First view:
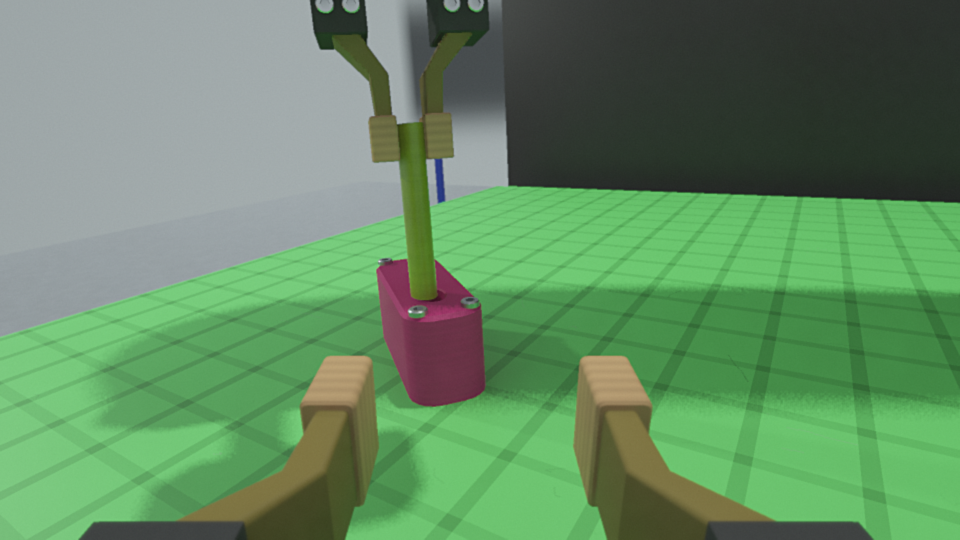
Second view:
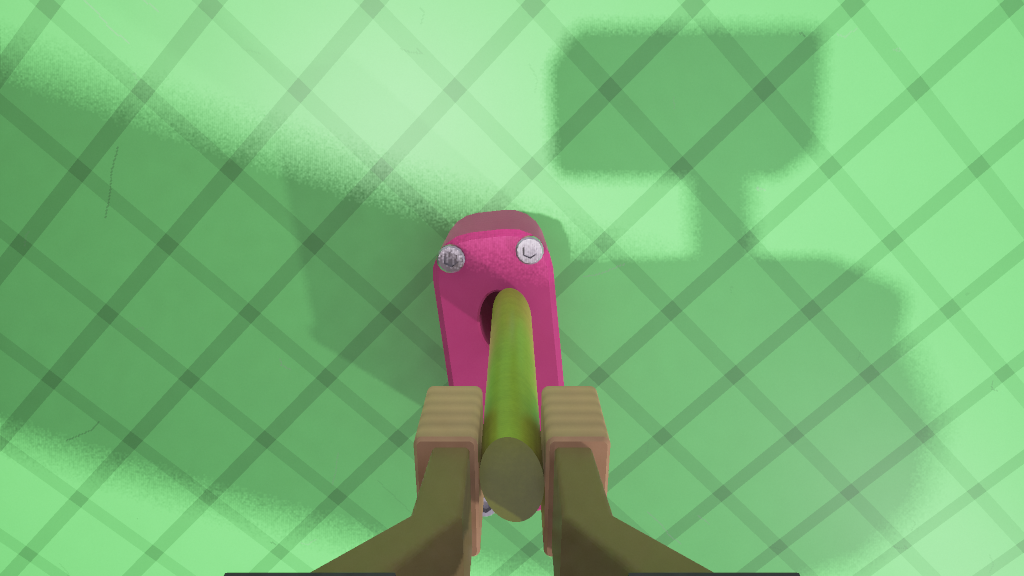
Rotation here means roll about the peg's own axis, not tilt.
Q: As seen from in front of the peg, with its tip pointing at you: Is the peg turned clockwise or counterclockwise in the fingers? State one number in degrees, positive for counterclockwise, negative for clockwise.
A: -8
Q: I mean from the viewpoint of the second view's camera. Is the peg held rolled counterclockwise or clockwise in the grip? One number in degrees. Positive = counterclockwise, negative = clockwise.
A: 8
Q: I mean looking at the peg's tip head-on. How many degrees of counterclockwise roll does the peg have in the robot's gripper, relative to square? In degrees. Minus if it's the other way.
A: -8
